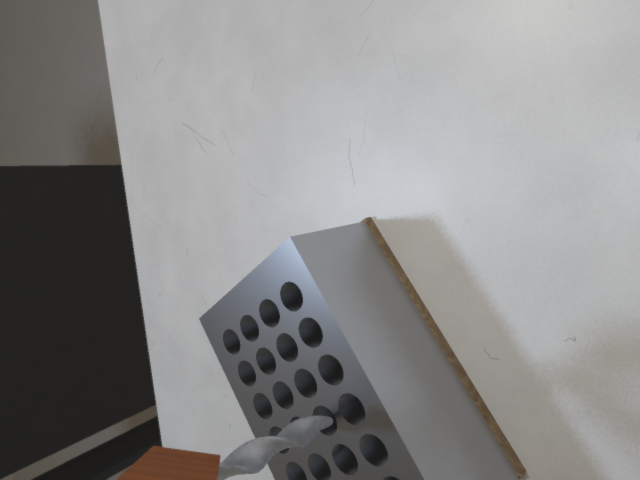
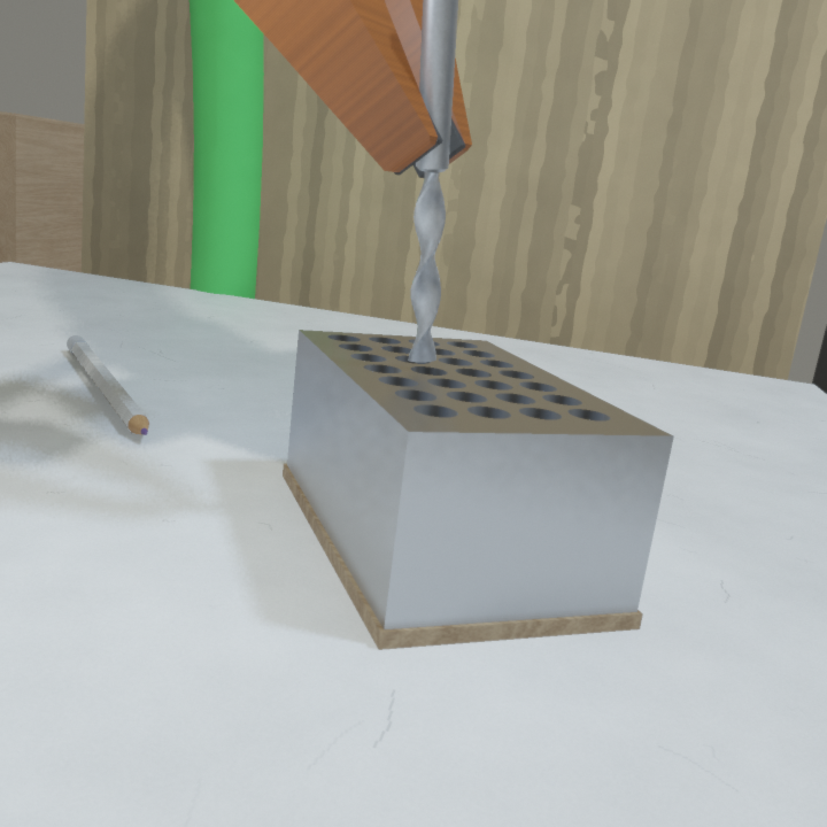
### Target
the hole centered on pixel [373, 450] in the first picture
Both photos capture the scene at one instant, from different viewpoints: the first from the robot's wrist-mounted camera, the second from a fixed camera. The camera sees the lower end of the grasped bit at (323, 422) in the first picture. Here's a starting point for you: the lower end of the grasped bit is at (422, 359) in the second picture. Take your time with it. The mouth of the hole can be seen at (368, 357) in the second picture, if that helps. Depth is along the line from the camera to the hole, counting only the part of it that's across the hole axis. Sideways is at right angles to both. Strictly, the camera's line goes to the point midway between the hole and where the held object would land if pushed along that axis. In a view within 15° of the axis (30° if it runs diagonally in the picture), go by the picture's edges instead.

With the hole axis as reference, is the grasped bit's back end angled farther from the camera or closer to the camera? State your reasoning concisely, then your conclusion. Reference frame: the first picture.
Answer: Leading end at (323, 422)
30 mm back along its center line: (258, 453)
If it were straight, that would be at (256, 473)
The difference has a component of 10.4 px closer to the camera
At about 2.15 px/mm, that's 10.4 / 2.15 = 4.8 mm
Its back end leans asin(4.8 / 30) = 9° that way, so its leading end points farther from the camera
Final answer: Closer

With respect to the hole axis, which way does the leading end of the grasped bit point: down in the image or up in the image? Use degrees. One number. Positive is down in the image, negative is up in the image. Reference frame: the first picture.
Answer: 6

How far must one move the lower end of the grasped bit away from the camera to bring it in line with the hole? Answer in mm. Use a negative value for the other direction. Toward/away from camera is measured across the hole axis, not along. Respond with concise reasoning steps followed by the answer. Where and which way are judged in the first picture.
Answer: The first picture: leading end at (323, 422), hole at (373, 450)
The second picture: leading end at (422, 359), hole at (368, 357)
Let g be the gap along the axis, d the offset away from the first picture's camera, and s the offset downward in the first picture
s ≈ -16.1 mm
In the first picture it looks 6.8 mm out along the axis: 0.72 g + 0.69 d + 0.05 s = 6.8
In the second picture it looks 14.9 mm across the axis (right is positive): 0.86 d - 0.52 s = 14.9
Solving: g = 3.3 mm, d = 7.6 mm
Final answer: -7.6

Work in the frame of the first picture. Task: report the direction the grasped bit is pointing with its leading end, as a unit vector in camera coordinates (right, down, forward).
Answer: [0.60, 0.05, 0.80]

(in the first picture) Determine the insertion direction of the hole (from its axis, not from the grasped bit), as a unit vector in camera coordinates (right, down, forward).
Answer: [0.62, -0.14, 0.77]

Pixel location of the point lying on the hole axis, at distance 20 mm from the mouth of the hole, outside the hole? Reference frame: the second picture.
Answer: (376, 288)

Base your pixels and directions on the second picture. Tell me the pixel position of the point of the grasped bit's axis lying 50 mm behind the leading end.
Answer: (431, 176)

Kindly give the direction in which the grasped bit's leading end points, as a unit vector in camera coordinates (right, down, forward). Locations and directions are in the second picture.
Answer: [-0.04, 0.90, 0.43]

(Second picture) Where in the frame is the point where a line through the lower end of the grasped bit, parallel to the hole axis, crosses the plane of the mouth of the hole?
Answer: (420, 370)

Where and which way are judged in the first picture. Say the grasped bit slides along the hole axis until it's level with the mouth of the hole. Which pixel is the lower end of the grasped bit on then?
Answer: (329, 417)
